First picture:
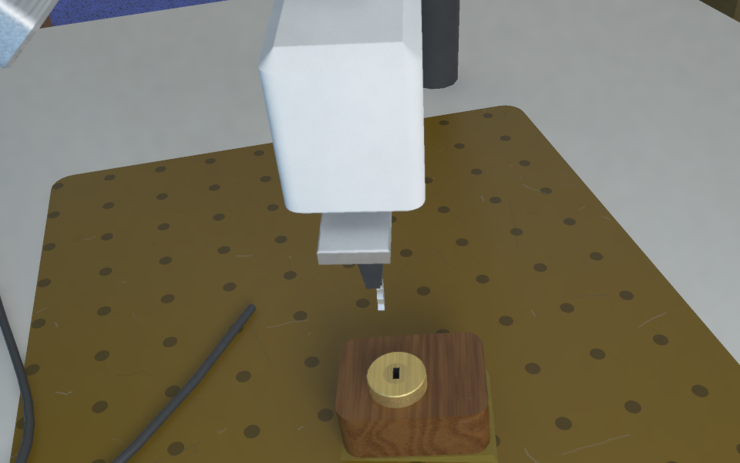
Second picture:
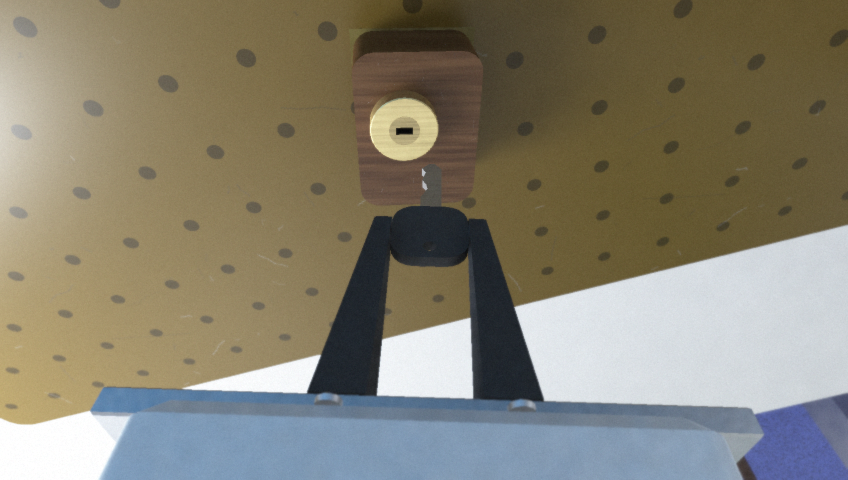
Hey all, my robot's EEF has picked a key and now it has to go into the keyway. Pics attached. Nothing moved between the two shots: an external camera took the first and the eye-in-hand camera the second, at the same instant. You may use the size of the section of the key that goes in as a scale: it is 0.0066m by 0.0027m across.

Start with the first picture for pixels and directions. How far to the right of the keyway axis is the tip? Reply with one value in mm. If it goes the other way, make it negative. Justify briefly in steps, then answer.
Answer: Tip at (381, 308), keyway at (396, 373)
Gap along the axis ≈ 34.7 mm
Pushed straight in, it lands at (390, 361)
Its miss has a component of 4.0 px to the left
Scale that way ≈ 2.12 px/mm
Offset = 4.0 / 2.12 = 1.9 mm
Answer: -1.9
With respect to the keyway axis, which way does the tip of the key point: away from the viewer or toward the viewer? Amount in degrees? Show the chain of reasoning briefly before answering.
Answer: If it were straight, the key would be seen about 47° from end-on
It's seen about 40° from end-on
Its tail end leans 47 - 40 = 7° toward the viewer, so its tip points away from the viewer
Answer: 7° away
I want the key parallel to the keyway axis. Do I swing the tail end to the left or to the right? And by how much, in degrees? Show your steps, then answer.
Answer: Tip at (381, 308)
10 mm back along its center line: (380, 294)
If it were straight, that would be at (379, 292)
The difference has a component of 1.0 px to the right
At about 2.28 px/mm, that's 1.0 / 2.28 = 0.4 mm
Its tail end leans asin(0.4 / 10) = 2° that way, so its tip points to the left
Answer: 2° left
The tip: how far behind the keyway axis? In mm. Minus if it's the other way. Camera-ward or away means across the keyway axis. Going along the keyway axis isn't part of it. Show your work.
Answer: The first picture: tip at (381, 308), keyway at (396, 373)
The second picture: tip at (431, 167), keyway at (404, 131)
Let g be the gap along the axis, d the offset away from the first picture's camera, and s the offset to the right in the first picture
s ≈ -1.9 mm
In the first picture it looks 29.0 mm out along the axis: 0.67 g + 0.74 d = 29.0
In the second picture it looks 7.6 mm across the axis (right is positive): 1.0 d + 0.03 s = 7.6
Solving: g = 34.8 mm, d = 7.7 mm
Answer: 7.7
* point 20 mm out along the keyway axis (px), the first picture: (391, 343)
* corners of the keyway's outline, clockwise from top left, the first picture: (393, 367), (399, 367), (399, 378), (392, 379)
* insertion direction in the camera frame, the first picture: [0.13, 0.79, 0.60]
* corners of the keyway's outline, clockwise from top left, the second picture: (395, 127), (413, 127), (413, 134), (396, 134)
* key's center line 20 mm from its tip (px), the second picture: (430, 202)
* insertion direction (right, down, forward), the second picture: [-0.09, -0.62, 0.78]
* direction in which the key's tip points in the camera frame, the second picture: [0.03, -0.67, 0.74]
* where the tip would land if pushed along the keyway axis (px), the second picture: (422, 123)
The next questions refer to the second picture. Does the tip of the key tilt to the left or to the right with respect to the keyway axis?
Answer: right
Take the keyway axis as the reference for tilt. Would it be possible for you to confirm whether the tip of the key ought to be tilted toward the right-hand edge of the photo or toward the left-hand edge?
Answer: It ought to be tilted toward the left-hand edge.
